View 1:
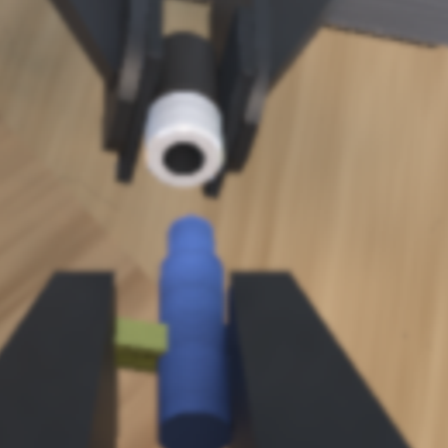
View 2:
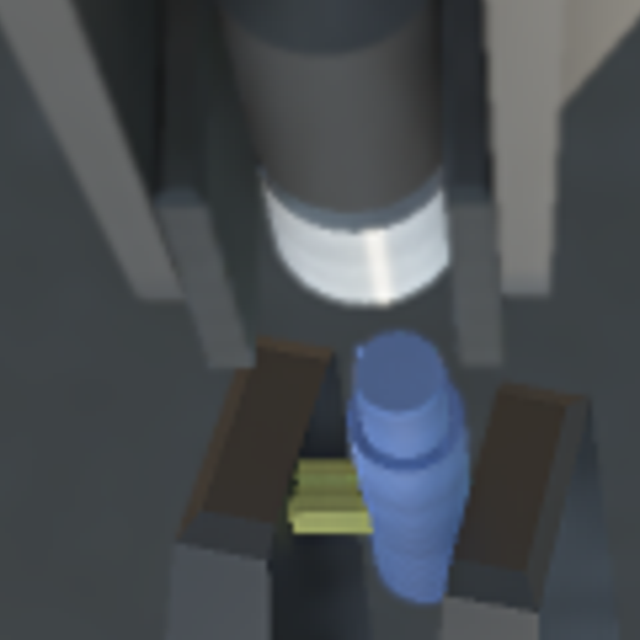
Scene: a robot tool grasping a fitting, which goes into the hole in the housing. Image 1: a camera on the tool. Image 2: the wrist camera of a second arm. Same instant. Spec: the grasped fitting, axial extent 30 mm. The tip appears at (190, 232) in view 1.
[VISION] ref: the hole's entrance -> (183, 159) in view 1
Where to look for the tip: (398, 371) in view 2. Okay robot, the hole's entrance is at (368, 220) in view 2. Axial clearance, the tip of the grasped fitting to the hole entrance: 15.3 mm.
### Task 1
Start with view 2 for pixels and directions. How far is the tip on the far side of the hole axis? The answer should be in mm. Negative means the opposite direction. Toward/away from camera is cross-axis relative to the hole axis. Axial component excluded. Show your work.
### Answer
View 2: tip at (398, 371), hole at (368, 220)
View 1: tip at (190, 232), hole at (183, 159)
Let g be the gap along the axis, d the offset away from view 2's camera, and s the offset to the right in view 2
s ≈ 0.3 mm
In view 2 it looks 8.6 mm out along the axis: 0.49 g - 0.87 d = 8.6
In view 1 it looks 8.5 mm out along the axis: 0.61 g + 0.74 d + 0.29 s = 8.5
Solving: g = 15.3 mm, d = -1.3 mm
Final answer: -1.3
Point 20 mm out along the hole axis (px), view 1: (184, 267)
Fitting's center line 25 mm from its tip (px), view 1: (193, 397)
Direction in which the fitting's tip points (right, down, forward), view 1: [0.00, -0.66, 0.75]
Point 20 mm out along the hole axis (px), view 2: (396, 386)
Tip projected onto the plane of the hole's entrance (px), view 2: (377, 242)
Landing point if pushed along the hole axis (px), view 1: (189, 151)
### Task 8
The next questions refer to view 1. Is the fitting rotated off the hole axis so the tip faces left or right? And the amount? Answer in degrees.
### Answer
0°
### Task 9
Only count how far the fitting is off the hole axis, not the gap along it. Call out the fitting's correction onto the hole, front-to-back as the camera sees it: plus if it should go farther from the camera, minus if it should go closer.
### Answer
+1.1 mm
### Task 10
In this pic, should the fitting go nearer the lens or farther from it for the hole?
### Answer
Farther
